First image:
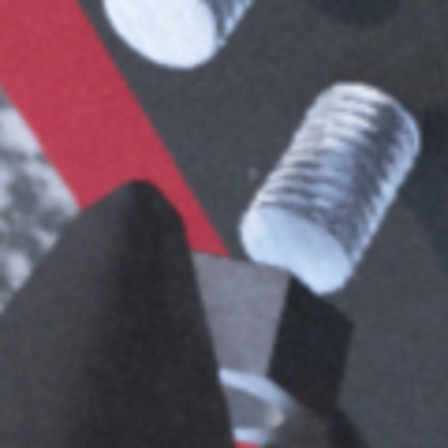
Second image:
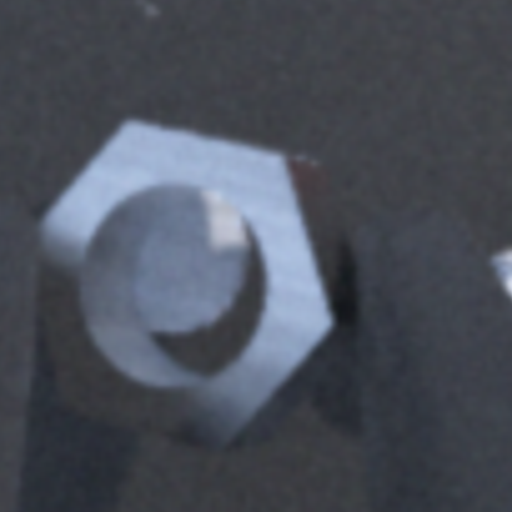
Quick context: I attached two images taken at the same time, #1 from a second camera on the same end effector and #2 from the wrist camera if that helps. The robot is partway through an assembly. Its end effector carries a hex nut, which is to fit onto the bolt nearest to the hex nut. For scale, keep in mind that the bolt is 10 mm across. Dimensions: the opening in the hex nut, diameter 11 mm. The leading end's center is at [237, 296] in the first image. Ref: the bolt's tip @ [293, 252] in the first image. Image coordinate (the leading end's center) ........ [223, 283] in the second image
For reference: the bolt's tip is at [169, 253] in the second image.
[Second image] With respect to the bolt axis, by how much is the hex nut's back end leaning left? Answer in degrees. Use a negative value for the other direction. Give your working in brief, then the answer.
Leading end at [223, 283]
10 mm back along its center line: [162, 284]
If it were straight, that would be at [225, 290]
The difference has a component of 62.5 px left
At about 18.61 px/mm, that's 62.5 / 18.61 = 3.4 mm
Its back end leans asin(3.4 / 10) = 20° that way, so its leading end points right
So: 20

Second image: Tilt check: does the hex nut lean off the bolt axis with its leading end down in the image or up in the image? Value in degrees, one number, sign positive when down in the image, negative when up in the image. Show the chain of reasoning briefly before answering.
Leading end at [223, 283]
10 mm back along its center line: [162, 284]
If it were straight, that would be at [225, 290]
The difference has a component of 6.0 px up in the image
At about 18.95 px/mm, that's 6.0 / 18.95 = 0.3 mm
Its back end leans asin(0.3 / 10) = 2° that way, so its leading end points down in the image
So: 2

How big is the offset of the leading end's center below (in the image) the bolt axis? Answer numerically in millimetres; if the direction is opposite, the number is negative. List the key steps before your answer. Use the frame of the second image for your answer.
Leading end at [223, 283], bolt at [169, 253]
Gap along the axis ≈ 8.3 mm
Pushed straight on, it lands at [222, 277]
Its miss has a component of 24.5 px down in the image
Scale that way ≈ 16.5 px/mm
Offset = 24.5 / 16.5 = 1.5 mm
So: 1.5

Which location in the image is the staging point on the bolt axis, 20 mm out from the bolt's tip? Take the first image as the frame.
[180, 445]

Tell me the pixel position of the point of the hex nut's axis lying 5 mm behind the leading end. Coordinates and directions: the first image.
[221, 357]

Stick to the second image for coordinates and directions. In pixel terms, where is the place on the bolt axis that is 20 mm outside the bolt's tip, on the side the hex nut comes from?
[164, 263]

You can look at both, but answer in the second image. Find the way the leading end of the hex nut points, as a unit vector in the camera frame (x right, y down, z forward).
[0.33, 0.18, 0.93]

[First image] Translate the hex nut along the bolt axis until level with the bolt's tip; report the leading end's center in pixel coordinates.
[282, 221]

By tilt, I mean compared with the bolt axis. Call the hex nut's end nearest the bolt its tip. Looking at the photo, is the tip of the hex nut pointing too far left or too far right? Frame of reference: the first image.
It's pointing too far left.

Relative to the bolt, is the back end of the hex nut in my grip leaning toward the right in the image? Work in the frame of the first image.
Yes
